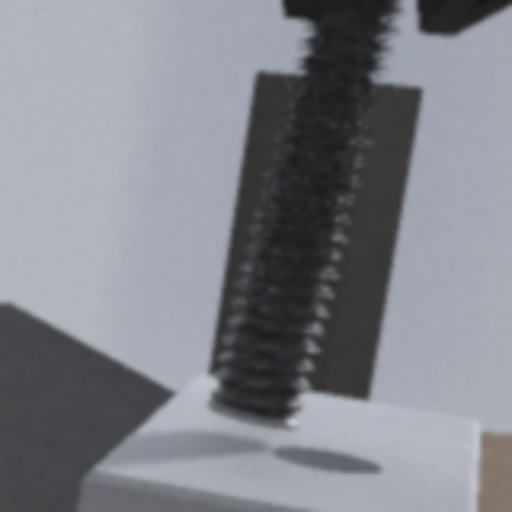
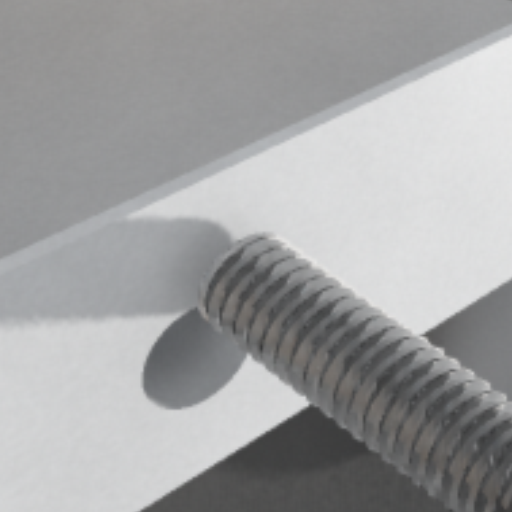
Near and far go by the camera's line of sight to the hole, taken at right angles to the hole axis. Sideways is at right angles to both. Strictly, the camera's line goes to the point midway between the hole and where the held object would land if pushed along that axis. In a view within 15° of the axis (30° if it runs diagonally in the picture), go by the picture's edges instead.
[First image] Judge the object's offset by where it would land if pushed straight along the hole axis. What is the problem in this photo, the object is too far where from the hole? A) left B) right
A

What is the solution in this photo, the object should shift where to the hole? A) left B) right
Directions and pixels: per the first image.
B

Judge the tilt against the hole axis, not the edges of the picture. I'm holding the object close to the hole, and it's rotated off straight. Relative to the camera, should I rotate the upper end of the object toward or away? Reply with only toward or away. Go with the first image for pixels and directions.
toward

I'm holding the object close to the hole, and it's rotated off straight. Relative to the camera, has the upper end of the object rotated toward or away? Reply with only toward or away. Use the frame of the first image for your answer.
away

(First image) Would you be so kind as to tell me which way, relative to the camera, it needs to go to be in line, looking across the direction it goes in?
Toward the camera

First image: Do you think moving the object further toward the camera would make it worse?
No

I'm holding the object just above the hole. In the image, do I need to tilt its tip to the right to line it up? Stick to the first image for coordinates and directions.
Yes
